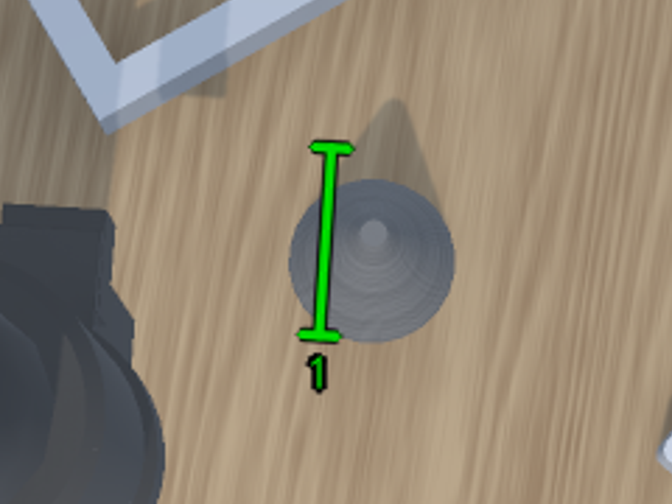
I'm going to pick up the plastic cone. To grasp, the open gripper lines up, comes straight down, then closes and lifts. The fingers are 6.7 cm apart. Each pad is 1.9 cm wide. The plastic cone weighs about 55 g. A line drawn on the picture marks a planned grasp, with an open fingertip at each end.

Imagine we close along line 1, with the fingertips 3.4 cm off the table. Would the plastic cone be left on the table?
Yes
